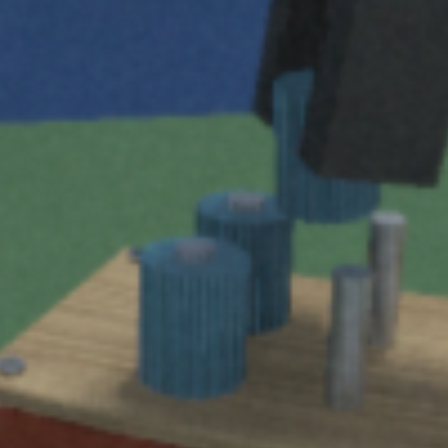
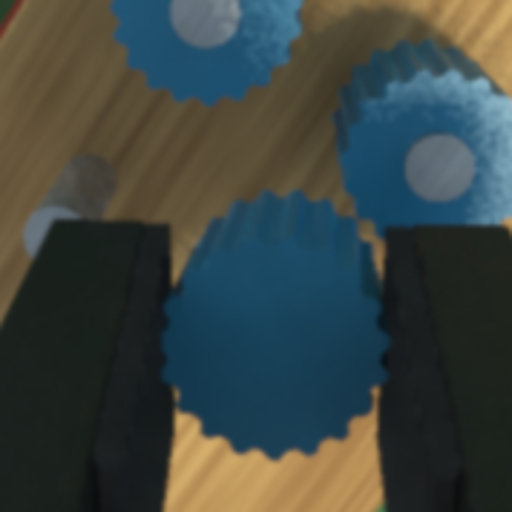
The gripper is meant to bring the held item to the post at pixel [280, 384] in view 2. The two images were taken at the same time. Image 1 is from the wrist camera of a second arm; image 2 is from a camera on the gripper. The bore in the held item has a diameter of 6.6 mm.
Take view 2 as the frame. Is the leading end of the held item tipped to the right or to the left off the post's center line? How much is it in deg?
2.5° right
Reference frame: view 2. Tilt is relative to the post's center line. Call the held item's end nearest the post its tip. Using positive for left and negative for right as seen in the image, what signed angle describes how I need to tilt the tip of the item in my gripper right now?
2.5°
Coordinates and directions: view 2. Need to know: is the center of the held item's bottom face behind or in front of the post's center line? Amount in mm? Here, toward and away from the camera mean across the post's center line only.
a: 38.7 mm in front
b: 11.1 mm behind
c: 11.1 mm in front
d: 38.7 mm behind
c
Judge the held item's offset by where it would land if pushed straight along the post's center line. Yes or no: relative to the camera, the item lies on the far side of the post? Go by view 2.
No
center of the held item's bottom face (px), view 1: (327, 203)
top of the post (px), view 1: (388, 218)
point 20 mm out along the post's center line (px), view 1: (397, 105)
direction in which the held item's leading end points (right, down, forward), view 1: [0.00, 0.96, 0.27]
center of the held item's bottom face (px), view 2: (283, 283)
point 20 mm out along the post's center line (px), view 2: (280, 478)
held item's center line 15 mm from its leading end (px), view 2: (276, 327)
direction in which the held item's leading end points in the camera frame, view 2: [0.14, -0.15, 0.98]
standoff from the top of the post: 3.2 mm
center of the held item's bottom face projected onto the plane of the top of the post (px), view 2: (283, 273)
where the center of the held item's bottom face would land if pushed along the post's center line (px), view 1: (326, 221)
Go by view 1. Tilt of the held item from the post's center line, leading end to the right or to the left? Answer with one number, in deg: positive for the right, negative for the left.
3.1
